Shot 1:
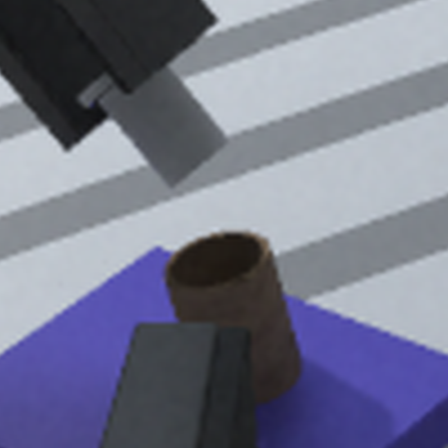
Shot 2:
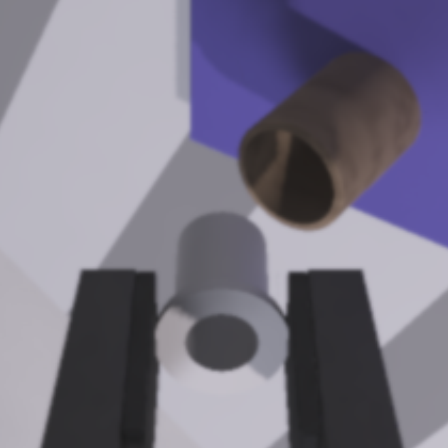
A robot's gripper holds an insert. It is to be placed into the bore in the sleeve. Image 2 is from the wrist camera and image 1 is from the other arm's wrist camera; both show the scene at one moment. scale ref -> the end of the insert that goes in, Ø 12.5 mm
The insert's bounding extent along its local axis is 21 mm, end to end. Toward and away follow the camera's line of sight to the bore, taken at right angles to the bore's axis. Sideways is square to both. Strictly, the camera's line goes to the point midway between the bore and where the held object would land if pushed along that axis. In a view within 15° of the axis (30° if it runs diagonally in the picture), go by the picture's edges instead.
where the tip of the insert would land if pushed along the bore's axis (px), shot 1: [225, 253]
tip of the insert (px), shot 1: [200, 165]
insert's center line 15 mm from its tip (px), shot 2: [221, 315]
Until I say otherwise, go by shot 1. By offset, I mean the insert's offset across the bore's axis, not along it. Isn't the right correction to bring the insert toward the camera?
Yes
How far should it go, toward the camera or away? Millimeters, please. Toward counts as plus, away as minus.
+1.3 mm
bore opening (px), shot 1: [216, 259]
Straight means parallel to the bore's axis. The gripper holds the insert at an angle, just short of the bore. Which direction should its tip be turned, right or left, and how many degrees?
Left, 23 degrees
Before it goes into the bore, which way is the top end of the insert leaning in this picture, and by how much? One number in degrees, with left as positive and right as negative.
23°
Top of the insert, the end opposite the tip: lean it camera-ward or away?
Camera-ward
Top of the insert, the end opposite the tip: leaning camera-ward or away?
Away
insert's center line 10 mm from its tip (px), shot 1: [161, 117]
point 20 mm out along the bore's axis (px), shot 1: [186, 155]
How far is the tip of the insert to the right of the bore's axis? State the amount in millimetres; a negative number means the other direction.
1.7
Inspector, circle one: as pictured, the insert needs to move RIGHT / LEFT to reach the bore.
Left
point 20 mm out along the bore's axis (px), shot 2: [209, 248]
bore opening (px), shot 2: [288, 178]
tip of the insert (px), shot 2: [221, 249]
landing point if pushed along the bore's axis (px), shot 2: [287, 190]
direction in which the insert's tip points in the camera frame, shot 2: [0.00, -0.57, 0.82]
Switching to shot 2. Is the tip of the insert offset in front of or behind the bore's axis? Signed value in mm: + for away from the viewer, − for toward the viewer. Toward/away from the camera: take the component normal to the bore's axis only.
1.7
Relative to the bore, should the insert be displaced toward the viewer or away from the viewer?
Toward the viewer
